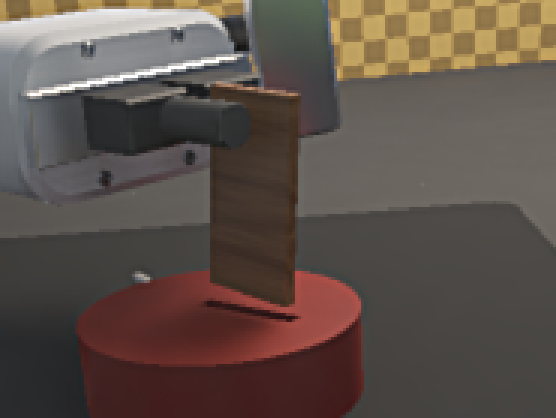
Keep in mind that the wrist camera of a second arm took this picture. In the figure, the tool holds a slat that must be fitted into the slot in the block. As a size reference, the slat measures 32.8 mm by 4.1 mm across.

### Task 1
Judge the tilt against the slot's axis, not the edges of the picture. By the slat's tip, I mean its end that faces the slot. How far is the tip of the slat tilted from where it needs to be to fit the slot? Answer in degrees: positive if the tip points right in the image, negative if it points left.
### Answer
-5°
